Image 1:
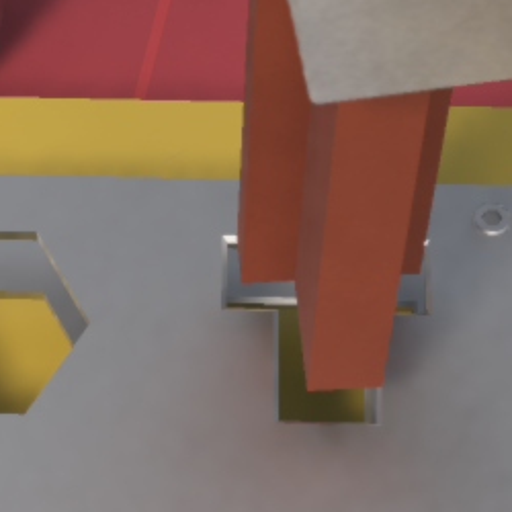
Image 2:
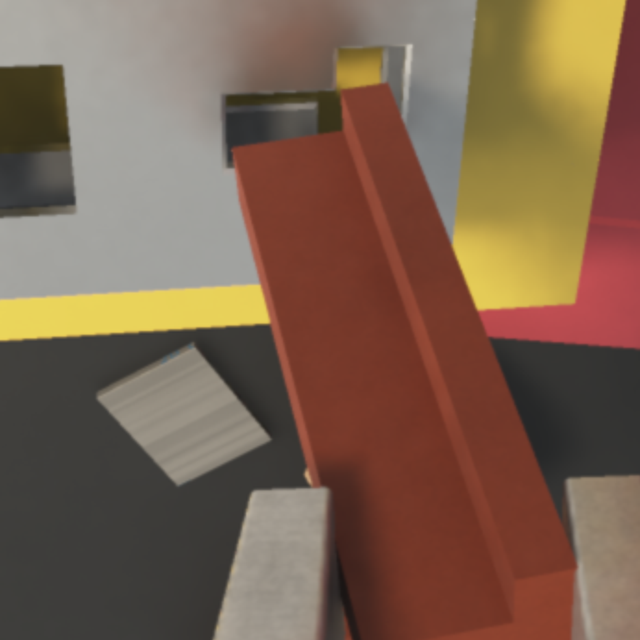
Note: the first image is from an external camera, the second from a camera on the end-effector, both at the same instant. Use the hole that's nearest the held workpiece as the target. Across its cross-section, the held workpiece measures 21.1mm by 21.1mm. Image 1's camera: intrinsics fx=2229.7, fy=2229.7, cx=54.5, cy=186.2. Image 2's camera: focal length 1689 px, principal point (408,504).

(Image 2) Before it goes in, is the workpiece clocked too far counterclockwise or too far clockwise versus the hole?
counterclockwise
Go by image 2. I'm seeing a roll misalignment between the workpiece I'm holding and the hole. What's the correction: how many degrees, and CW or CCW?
5° CW
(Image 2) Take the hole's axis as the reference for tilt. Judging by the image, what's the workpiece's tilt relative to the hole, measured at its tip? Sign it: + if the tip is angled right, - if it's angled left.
-2°
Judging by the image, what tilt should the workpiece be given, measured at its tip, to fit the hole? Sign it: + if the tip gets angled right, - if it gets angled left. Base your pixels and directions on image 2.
2°
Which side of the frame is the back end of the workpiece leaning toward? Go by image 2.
Right
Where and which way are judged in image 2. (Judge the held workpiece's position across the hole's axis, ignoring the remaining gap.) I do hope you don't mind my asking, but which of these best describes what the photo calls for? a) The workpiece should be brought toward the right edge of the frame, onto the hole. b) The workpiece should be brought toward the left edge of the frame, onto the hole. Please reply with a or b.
a
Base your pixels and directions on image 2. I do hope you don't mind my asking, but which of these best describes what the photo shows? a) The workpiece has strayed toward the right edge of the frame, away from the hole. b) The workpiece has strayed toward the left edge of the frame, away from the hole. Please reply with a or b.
b
